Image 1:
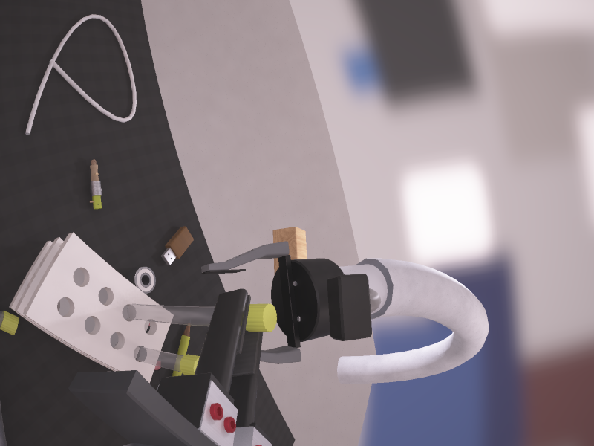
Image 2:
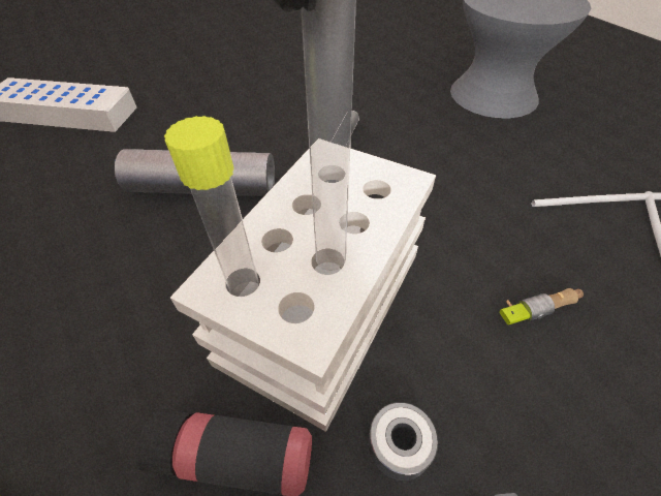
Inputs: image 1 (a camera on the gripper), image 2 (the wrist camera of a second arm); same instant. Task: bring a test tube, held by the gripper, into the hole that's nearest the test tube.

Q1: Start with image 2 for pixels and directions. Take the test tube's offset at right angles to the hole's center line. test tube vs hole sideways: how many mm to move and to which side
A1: 1 mm, left
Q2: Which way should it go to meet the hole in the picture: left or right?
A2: Left
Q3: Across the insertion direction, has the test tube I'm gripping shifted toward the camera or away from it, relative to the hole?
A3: It has shifted toward the camera.
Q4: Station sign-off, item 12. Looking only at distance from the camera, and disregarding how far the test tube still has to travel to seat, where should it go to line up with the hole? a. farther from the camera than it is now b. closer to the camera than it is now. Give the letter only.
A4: a
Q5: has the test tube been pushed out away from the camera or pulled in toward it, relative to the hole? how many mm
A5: pulled in toward the camera, 1 mm
